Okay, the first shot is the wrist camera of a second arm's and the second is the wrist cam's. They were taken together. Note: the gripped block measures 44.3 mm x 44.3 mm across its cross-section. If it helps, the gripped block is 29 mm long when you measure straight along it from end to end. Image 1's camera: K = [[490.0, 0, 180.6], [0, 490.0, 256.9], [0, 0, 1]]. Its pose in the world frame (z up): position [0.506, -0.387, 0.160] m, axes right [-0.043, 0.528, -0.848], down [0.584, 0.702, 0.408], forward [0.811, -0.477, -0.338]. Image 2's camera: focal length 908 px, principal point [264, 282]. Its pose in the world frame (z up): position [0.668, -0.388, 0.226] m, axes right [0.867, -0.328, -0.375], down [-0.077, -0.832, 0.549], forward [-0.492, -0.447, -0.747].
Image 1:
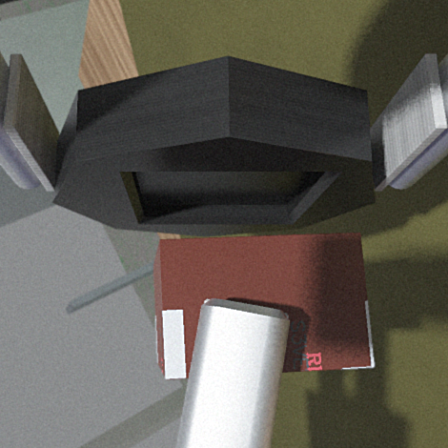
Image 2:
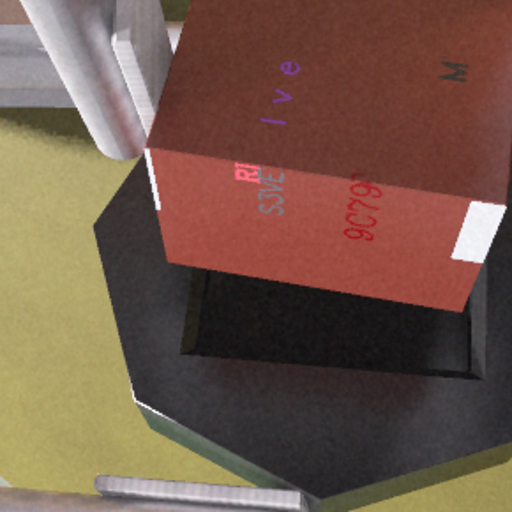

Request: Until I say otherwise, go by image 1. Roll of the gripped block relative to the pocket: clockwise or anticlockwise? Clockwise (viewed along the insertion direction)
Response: clockwise
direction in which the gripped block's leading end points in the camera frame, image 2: [0.01, 0.47, 0.88]
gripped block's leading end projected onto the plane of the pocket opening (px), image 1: [239, 201]
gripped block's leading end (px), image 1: [240, 251]
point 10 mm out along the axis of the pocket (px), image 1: [222, 239]
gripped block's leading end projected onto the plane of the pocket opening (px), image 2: [333, 208]
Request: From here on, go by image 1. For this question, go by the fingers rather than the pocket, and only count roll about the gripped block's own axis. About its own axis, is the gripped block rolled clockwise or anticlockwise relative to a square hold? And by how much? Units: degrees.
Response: clockwise, 12°
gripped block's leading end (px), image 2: [335, 166]
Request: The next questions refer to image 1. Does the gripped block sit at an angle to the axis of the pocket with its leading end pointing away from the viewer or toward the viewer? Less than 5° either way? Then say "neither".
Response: neither
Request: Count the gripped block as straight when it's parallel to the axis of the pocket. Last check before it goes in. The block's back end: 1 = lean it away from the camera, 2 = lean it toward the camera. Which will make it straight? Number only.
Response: 2
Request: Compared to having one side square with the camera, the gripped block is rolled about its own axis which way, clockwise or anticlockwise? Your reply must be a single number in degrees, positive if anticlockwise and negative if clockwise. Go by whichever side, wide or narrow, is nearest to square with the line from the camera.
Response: -12
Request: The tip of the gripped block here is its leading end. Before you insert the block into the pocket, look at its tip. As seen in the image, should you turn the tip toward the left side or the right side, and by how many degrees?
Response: The right side, 3 degrees
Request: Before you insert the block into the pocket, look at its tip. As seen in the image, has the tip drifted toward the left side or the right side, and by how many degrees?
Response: The left side, 3 degrees
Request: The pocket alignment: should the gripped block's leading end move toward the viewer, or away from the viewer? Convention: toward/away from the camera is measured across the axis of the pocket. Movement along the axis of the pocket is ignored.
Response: away
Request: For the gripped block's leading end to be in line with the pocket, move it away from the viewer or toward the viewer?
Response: away
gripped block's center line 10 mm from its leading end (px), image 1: [243, 289]
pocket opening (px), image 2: [341, 232]
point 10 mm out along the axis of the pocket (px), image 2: [343, 203]
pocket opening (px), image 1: [221, 202]
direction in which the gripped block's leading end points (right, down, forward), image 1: [-0.05, -0.99, 0.14]
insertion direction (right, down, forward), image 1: [0.00, -0.99, 0.17]
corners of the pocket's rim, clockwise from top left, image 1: [129, 174], [330, 174], [287, 222], [144, 222]
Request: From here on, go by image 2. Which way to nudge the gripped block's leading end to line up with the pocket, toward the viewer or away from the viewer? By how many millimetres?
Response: toward, 5 mm
